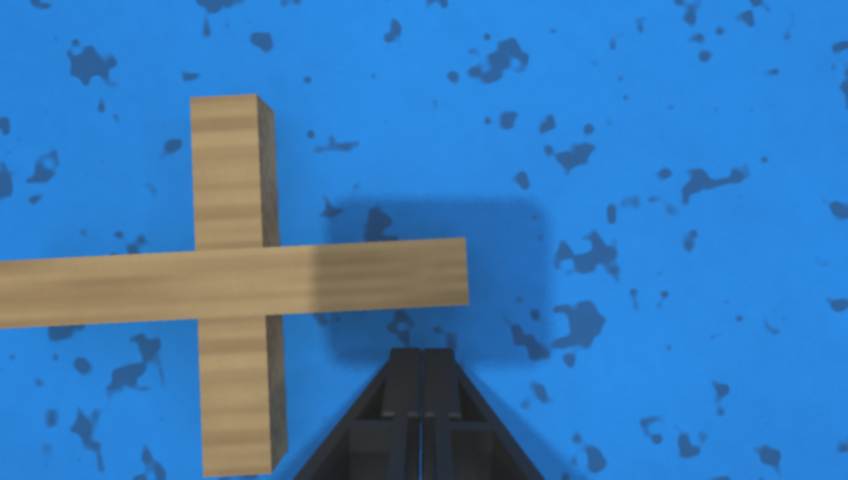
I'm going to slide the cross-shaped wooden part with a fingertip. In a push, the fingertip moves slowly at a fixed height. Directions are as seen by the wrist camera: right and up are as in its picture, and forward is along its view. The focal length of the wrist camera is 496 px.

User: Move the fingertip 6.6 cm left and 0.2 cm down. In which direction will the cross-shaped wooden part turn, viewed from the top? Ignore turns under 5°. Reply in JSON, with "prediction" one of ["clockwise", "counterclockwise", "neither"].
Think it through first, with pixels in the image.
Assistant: The push goes from (421, 376) to (133, 385).
In the image, it goes mostly left.
The center of mass is at (241, 281).
The push's line passes below the center of mass.
Pushing left, below the center of mass, turns it clockwise.
Answer: {"prediction": "clockwise"}
